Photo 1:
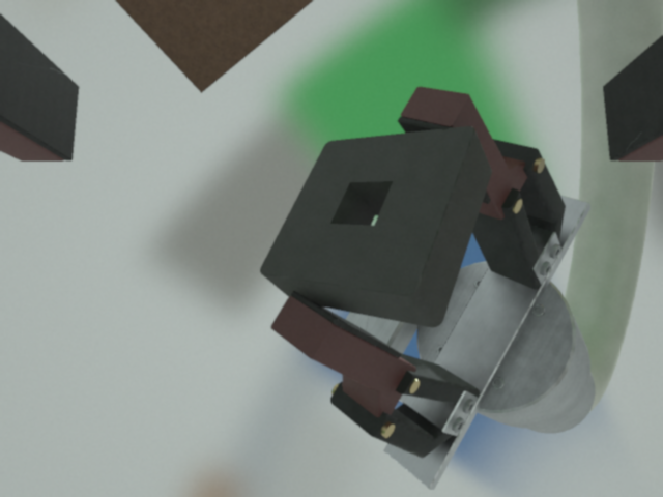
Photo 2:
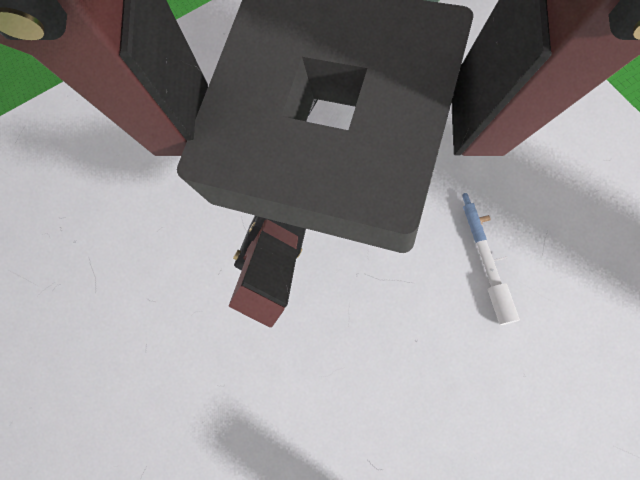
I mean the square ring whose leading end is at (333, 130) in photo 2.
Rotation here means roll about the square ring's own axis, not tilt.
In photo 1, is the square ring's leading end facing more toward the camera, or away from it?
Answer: Toward

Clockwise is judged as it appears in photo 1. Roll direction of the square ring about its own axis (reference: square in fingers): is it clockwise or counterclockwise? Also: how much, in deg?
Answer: 17° counterclockwise
